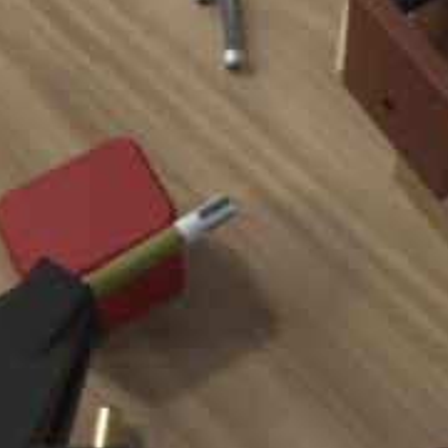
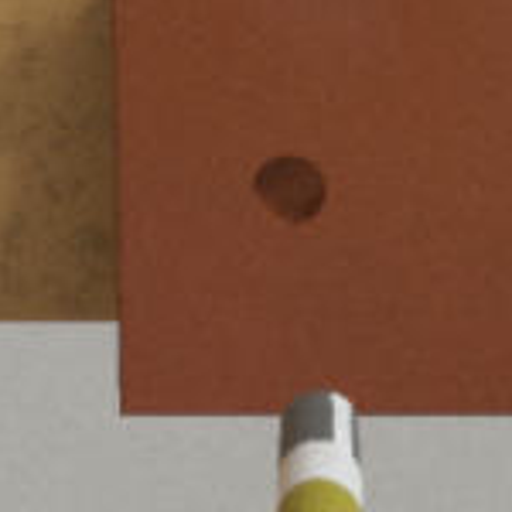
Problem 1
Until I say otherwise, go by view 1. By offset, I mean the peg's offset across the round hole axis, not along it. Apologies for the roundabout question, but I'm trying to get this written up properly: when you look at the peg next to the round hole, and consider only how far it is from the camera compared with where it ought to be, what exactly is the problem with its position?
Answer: It's too close to the camera

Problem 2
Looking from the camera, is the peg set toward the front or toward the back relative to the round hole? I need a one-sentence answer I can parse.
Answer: It is set toward the front.

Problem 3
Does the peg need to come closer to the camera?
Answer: No.
